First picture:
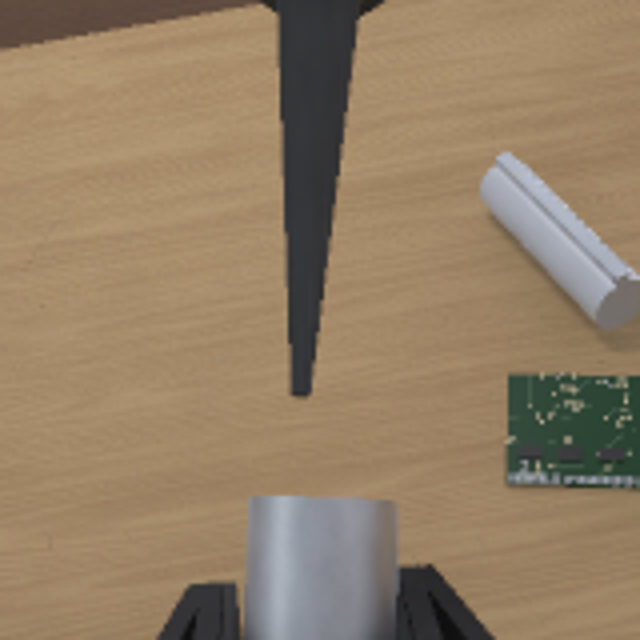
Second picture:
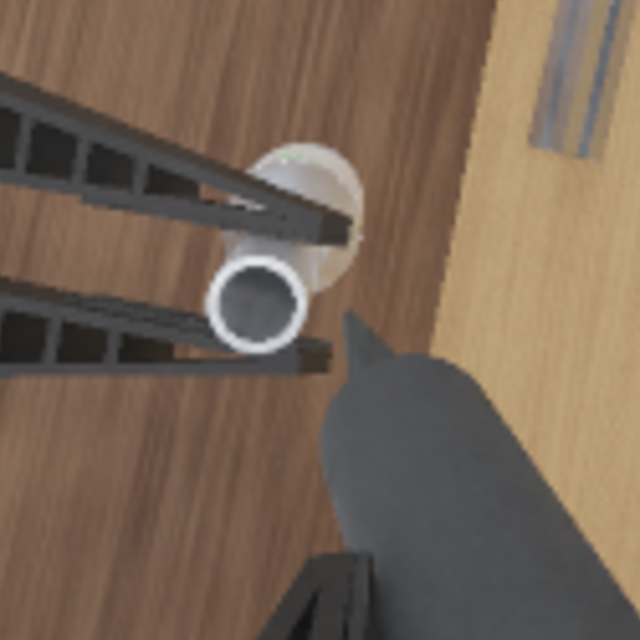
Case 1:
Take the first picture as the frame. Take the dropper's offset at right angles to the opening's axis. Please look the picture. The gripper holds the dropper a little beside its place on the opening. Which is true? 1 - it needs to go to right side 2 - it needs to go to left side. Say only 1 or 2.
1

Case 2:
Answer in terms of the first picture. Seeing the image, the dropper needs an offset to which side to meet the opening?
The right

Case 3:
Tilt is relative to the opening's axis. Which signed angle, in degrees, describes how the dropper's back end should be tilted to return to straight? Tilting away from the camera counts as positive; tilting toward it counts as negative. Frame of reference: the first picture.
-9°

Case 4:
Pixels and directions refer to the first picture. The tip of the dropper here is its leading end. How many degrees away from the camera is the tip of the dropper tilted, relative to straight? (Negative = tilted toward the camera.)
-9°

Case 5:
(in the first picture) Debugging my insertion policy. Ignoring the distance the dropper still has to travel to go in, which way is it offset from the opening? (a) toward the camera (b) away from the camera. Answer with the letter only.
b

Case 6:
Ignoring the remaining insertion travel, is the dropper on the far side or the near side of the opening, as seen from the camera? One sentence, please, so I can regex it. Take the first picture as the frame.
It is on the far side.
